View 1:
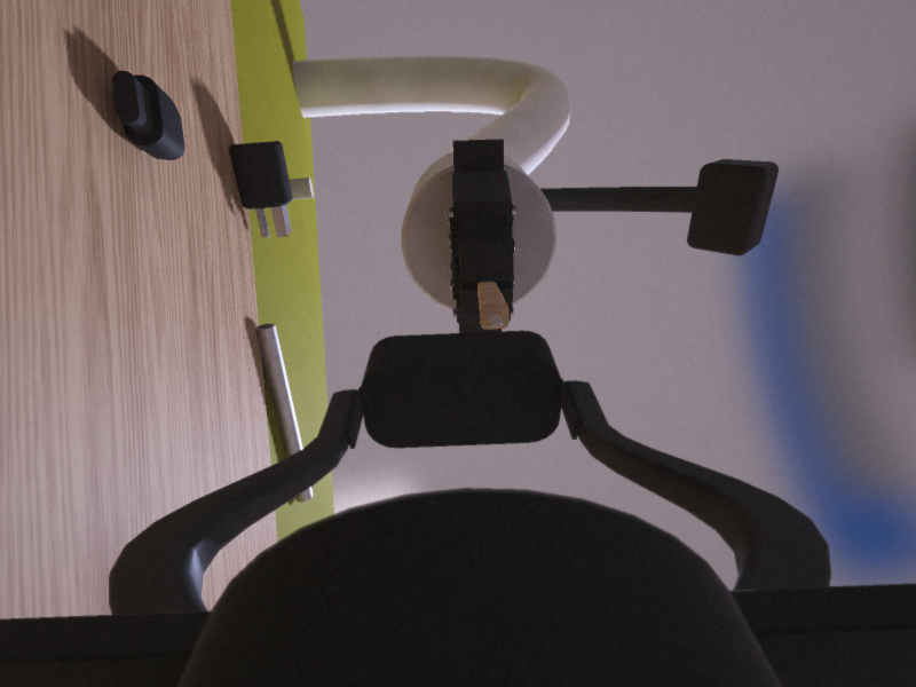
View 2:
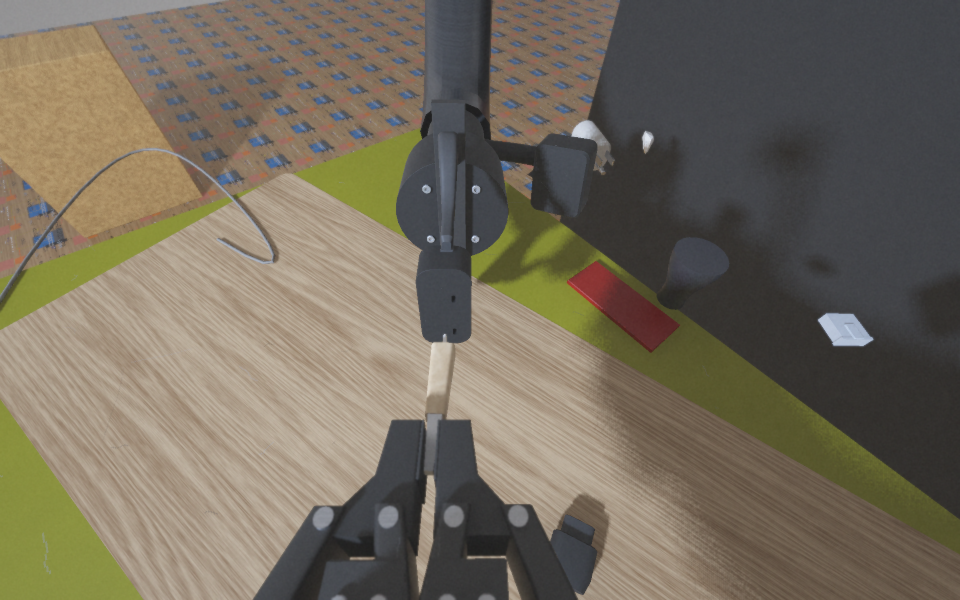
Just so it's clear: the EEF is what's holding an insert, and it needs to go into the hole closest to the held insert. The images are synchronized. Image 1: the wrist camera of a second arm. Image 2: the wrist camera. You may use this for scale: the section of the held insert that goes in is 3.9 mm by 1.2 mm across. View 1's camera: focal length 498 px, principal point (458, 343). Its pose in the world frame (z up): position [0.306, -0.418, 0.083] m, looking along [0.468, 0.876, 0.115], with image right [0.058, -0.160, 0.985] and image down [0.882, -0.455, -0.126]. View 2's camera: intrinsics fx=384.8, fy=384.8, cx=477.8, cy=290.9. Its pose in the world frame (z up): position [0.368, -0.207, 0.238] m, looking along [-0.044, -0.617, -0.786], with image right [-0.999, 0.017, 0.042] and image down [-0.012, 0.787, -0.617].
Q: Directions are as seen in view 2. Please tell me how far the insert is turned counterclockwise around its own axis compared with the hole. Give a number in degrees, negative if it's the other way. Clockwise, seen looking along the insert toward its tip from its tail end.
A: 0
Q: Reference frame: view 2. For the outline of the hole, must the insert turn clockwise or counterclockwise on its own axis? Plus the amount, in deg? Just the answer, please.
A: 0°
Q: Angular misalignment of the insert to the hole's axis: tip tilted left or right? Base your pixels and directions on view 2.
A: right
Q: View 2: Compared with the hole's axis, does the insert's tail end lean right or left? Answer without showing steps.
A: left
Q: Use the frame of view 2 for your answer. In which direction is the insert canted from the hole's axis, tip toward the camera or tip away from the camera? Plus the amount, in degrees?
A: toward, 1°
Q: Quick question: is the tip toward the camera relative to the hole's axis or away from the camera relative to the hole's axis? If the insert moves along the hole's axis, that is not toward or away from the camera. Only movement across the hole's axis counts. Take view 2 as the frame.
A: toward
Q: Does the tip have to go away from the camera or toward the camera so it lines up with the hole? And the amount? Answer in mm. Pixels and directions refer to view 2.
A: away, 4.7 mm
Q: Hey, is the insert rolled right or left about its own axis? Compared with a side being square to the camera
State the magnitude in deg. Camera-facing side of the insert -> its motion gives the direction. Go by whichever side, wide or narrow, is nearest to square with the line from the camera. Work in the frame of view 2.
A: Can't tell exactly from this view: somewhere between 25° left and 12° right. I'd look again from closer, or from another side.
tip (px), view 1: (496, 324)
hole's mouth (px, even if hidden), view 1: (486, 358)
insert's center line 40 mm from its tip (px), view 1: (485, 284)
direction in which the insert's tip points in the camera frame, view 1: [0.03, 0.42, -0.91]
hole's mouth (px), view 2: (453, 299)
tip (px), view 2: (445, 336)
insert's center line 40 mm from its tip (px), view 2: (432, 439)
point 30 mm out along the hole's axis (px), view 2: (451, 355)
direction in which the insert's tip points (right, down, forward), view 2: [0.03, -0.70, 0.71]
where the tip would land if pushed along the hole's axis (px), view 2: (447, 291)
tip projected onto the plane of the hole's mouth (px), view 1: (504, 365)
